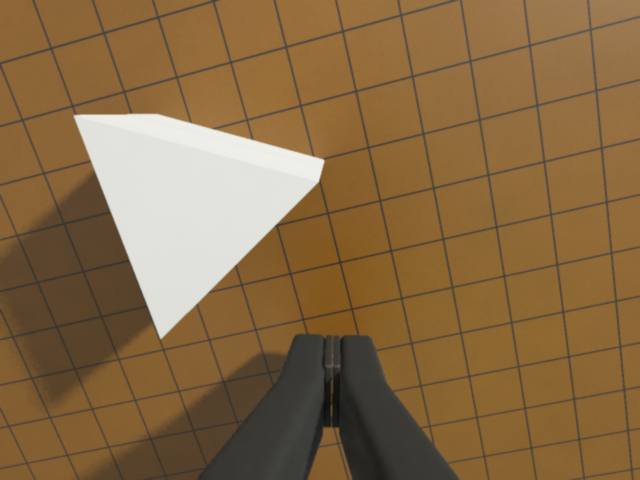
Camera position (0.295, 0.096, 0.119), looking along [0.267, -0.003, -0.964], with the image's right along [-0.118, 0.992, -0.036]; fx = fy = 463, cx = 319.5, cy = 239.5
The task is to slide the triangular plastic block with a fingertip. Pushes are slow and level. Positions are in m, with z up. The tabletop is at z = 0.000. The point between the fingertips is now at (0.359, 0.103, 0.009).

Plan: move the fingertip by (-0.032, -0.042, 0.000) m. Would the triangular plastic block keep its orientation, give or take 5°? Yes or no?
No
